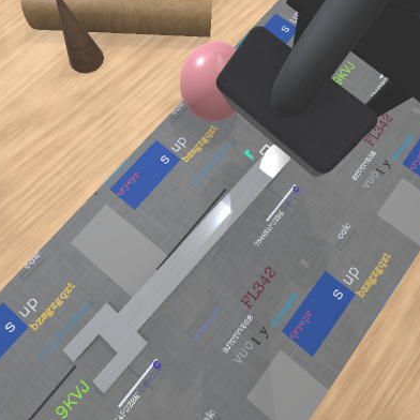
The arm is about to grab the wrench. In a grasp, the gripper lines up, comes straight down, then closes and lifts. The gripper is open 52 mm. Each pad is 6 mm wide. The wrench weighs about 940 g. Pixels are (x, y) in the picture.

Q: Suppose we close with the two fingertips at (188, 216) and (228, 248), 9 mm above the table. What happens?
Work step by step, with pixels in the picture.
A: Way in: clear.
The fingers overlap it by 5 mm from their tips.
Width at the pads: 24 mm
Once gripped, the pads press on it head-on.
Weight: about 940 g
Center of mass: (183, 261), 39 mm horizontally from the middle of where it's gripped
That's more twist than the pads can resist.
Answer: It swings in the fingers, since they grip too far from its center of mass.
